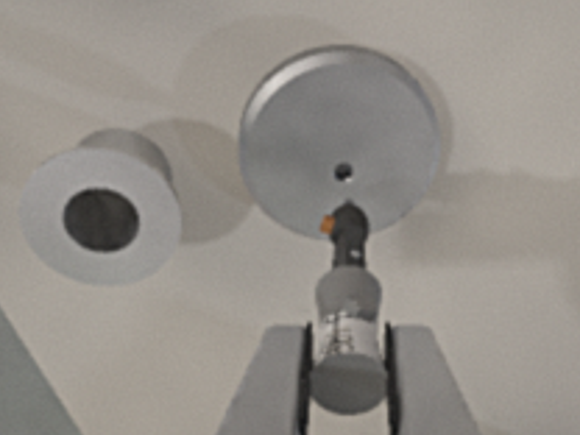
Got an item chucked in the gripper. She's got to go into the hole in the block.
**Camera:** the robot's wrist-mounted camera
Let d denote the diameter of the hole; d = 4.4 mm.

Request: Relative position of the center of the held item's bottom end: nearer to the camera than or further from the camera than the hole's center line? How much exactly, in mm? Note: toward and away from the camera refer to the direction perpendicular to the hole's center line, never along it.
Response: 3.8 mm further
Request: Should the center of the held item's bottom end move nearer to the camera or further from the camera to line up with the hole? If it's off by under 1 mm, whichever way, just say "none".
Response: nearer
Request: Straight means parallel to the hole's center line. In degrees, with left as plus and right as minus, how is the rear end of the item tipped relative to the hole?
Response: +6.5°
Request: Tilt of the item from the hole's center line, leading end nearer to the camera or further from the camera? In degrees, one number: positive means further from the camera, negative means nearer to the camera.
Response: 2.0
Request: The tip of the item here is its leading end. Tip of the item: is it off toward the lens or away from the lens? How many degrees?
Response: Away from the lens, 2.0°
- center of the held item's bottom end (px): (348, 206)
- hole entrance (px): (343, 172)
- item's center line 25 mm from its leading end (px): (348, 267)
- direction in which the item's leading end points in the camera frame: [0.00, -0.45, 0.89]
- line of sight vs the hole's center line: 25.2 degrees
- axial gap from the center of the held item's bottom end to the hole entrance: 9.3 mm
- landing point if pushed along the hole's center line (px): (343, 187)
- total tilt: 6.8 degrees
